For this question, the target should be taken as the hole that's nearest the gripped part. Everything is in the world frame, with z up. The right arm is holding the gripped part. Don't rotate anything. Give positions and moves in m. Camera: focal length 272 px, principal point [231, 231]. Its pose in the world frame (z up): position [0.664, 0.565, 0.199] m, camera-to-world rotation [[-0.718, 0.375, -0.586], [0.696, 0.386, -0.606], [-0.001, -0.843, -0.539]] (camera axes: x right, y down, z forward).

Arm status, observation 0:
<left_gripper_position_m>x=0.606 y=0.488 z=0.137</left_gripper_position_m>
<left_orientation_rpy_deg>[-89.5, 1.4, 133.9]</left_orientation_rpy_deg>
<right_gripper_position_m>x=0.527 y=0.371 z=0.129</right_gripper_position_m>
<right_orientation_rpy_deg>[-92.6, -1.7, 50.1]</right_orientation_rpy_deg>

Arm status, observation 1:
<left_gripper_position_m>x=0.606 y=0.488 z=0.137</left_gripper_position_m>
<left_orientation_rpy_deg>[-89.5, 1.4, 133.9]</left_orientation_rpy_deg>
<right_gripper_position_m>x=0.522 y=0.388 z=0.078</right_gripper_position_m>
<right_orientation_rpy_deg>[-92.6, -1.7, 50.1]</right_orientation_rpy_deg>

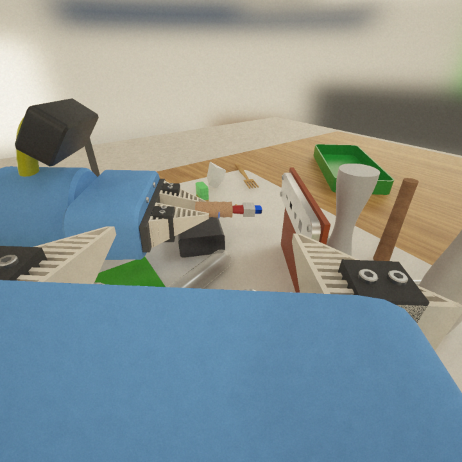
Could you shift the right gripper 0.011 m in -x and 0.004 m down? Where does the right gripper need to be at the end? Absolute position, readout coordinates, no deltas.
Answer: x=0.511 y=0.388 z=0.074
